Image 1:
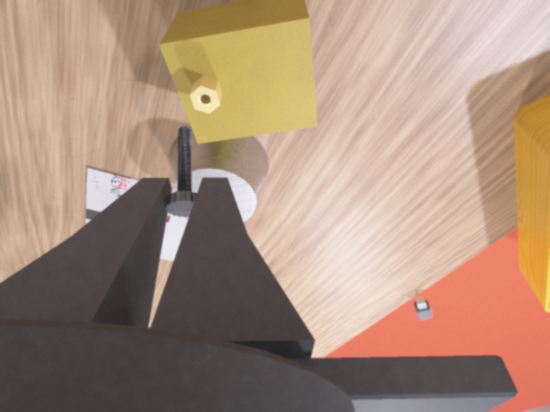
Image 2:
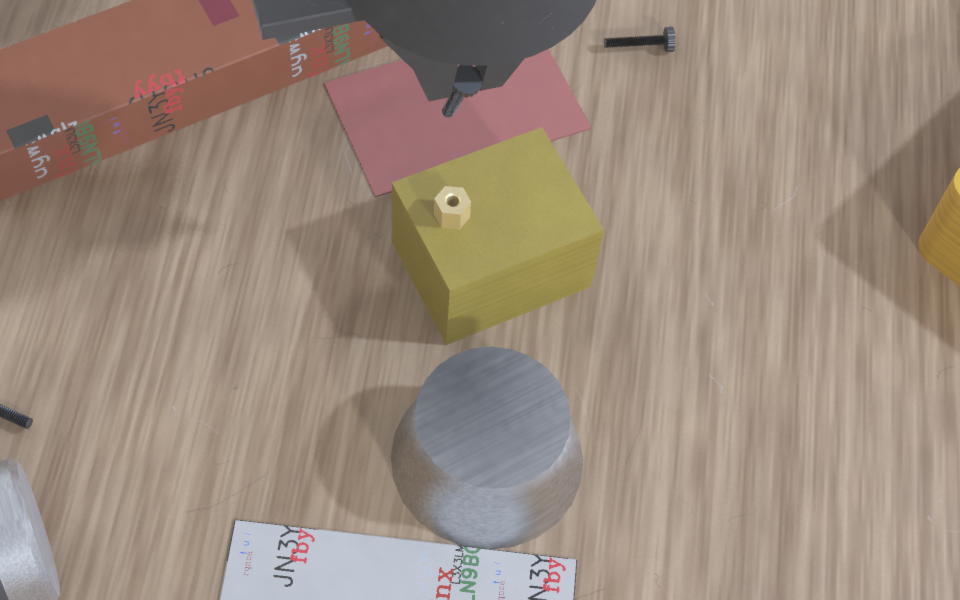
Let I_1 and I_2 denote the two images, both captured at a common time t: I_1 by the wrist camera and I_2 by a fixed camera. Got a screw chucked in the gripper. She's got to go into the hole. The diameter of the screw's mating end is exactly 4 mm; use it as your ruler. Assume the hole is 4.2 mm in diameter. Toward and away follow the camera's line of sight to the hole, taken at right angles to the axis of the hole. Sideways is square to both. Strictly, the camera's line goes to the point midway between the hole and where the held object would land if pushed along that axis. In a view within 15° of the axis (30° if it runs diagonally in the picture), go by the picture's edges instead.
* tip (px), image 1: [184, 130]
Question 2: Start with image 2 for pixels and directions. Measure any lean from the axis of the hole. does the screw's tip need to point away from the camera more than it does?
no
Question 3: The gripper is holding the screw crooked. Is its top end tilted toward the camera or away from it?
toward
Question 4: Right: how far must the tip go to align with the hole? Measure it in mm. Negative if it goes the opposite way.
3.2
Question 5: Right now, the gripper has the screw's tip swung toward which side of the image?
Left
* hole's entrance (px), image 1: [205, 100]
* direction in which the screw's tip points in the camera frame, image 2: [-0.23, 0.25, 0.94]
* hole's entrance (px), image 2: [452, 200]
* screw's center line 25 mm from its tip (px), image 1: [184, 203]
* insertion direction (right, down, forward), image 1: [-0.02, -0.72, 0.69]
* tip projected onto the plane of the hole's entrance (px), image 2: [444, 176]
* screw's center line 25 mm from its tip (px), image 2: [465, 80]
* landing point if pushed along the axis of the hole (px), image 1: [201, 76]
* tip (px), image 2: [448, 111]
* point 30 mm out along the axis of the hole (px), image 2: [456, 147]
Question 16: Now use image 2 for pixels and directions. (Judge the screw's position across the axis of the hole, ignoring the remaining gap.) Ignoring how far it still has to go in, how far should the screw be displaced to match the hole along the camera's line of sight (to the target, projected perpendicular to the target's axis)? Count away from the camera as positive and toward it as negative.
-9.0 mm
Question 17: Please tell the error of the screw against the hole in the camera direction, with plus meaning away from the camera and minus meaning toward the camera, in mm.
+9.0 mm
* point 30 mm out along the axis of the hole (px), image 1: [193, 145]
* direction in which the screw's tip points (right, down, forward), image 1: [-0.12, -0.88, 0.46]
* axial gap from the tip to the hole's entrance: 35.5 mm
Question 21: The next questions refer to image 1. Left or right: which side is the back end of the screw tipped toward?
Right
